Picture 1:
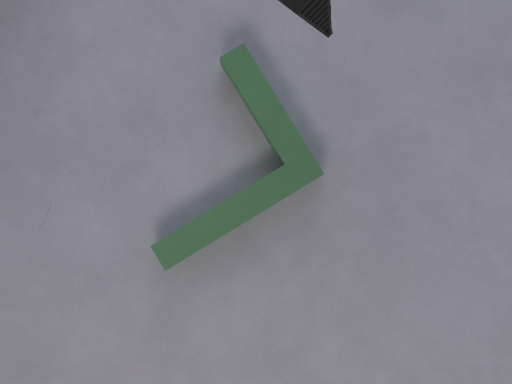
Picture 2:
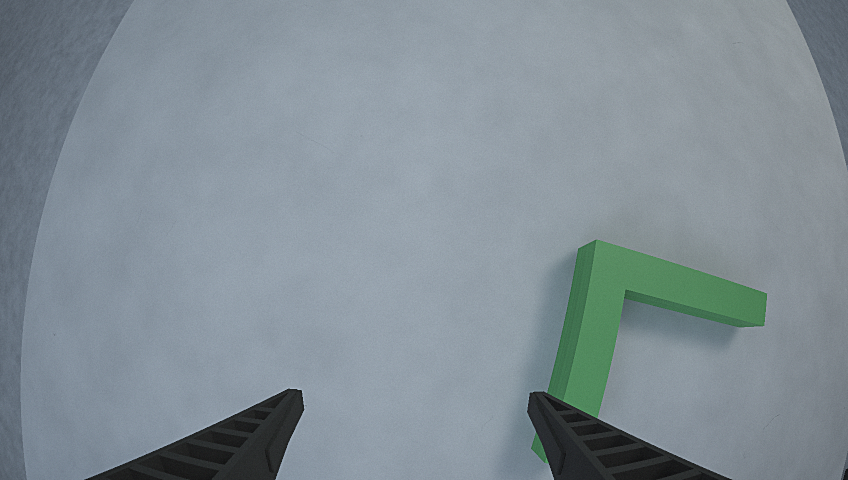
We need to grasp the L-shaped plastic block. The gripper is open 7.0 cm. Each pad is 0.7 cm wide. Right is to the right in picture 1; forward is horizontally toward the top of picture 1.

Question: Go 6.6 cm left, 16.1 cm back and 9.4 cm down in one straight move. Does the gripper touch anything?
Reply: Yes
